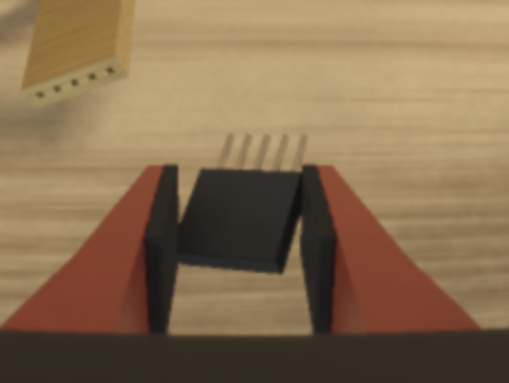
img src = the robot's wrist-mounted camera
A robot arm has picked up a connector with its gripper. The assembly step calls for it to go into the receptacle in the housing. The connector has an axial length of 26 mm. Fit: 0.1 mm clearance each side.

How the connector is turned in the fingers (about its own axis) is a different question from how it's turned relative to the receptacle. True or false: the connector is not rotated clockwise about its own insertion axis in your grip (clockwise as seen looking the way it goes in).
True
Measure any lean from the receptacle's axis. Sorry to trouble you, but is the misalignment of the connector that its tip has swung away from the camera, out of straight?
No
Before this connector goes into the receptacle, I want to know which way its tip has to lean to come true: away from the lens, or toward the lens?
Away from the lens
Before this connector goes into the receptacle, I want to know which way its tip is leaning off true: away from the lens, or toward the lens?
Toward the lens
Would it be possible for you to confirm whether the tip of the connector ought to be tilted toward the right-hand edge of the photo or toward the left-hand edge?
It ought to be tilted toward the left-hand edge.
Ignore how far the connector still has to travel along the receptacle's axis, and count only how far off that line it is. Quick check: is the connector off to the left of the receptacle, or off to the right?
It's off to the right.
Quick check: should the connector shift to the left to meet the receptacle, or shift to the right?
It should shift to the left.
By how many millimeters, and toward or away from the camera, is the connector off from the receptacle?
6 mm away from the camera.
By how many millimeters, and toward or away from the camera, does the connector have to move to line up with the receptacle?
6 mm toward the camera.
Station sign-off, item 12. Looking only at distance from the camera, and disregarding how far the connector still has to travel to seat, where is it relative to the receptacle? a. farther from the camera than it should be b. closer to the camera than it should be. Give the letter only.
a
